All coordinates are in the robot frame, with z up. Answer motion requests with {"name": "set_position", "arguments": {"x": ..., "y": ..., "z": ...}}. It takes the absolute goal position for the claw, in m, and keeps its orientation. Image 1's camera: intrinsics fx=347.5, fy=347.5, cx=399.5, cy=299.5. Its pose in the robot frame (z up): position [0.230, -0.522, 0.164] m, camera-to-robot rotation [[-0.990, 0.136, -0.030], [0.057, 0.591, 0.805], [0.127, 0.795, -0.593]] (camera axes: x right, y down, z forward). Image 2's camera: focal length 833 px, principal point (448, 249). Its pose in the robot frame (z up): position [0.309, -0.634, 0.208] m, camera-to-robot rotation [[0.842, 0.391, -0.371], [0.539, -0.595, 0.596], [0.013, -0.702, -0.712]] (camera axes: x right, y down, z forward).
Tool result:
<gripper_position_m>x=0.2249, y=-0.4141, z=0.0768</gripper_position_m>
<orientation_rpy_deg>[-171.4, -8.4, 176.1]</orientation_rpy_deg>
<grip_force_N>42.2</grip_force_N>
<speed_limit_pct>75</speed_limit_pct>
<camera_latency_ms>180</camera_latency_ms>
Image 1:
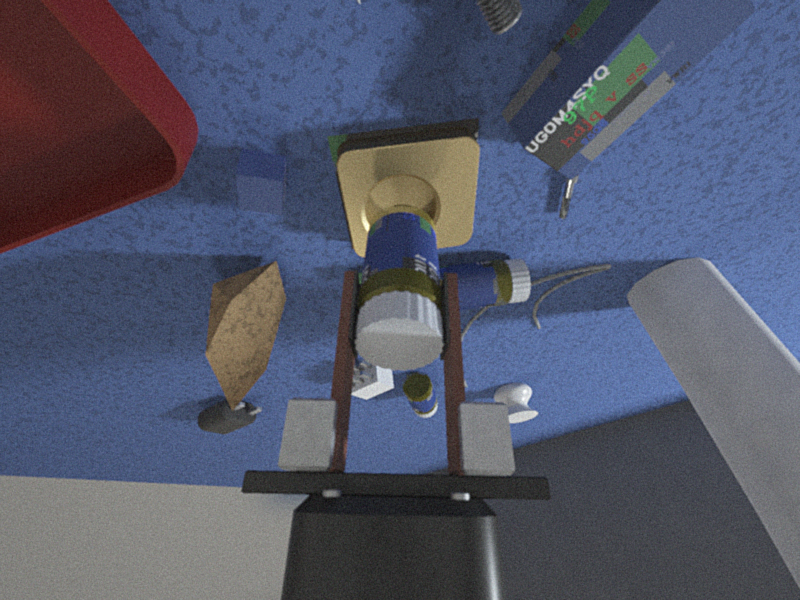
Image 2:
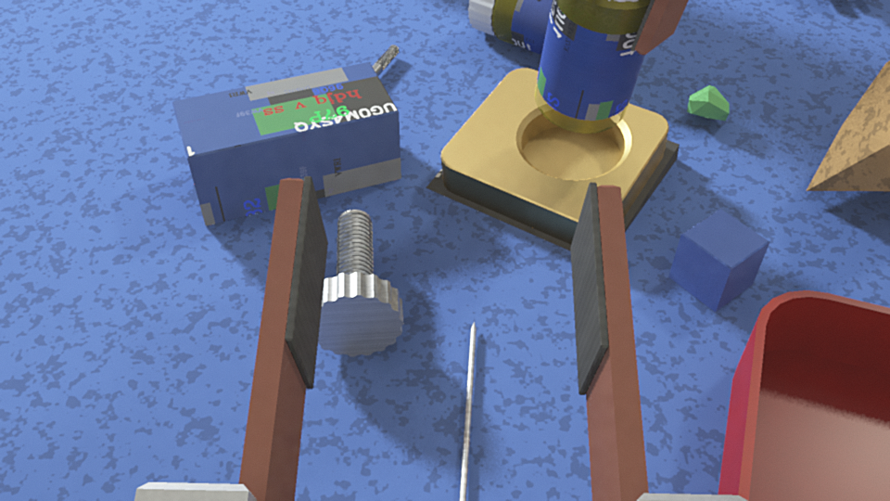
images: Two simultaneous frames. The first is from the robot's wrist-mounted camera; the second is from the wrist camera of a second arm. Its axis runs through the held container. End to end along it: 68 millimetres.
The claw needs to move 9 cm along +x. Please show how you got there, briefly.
Now at x=0.2249, y=-0.4141, z=0.0768
Move by x=0.0900, y=0.0000, z=0.0000
x: 0.2249 + 0.0900 = 0.3149
y: -0.4141 + 0.0000 = -0.4141
z: 0.0768 + 0.0000 = 0.0768
Answer: {"name": "set_position", "arguments": {"x": 0.3149, "y": -0.4141, "z": 0.0768}}

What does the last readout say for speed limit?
75%
